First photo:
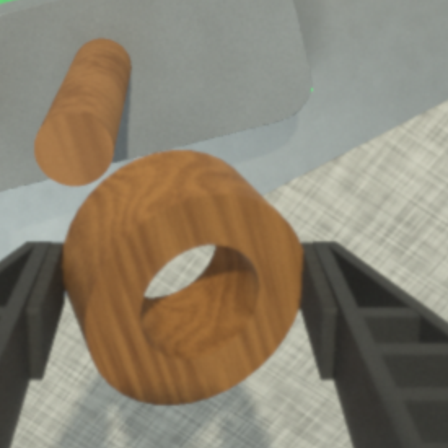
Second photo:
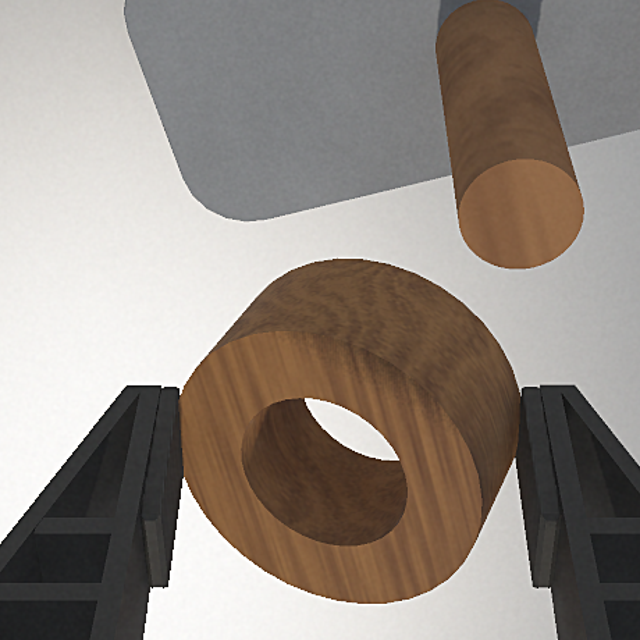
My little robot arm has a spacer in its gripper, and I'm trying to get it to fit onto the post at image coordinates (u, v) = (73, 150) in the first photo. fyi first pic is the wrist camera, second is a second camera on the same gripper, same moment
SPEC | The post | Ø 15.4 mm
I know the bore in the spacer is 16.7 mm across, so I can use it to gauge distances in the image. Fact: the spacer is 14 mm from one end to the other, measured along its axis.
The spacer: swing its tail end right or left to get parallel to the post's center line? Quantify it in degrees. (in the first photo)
Left, 21 degrees

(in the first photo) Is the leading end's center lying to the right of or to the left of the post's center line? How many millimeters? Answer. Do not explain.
Right, 17.9 mm

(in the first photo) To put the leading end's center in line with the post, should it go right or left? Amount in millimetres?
Left, 17.9 mm

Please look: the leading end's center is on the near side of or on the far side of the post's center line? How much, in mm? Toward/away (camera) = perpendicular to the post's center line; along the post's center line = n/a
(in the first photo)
Near side, 4.2 mm

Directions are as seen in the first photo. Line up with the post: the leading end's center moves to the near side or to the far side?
Far side
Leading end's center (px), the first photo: [164, 246]
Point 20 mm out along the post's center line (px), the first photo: [56, 198]
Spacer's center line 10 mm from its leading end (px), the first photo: [189, 284]
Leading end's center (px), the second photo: [375, 392]
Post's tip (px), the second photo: [521, 215]
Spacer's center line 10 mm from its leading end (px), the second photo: [339, 448]
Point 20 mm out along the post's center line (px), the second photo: [539, 302]
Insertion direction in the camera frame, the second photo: [0.00, -0.53, 0.85]
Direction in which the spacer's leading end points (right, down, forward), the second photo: [0.36, -0.48, 0.80]
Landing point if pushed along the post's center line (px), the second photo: [371, 219]
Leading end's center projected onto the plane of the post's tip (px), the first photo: [168, 147]

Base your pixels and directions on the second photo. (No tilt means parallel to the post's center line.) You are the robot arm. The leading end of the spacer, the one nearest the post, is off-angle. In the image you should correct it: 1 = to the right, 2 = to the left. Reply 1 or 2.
2
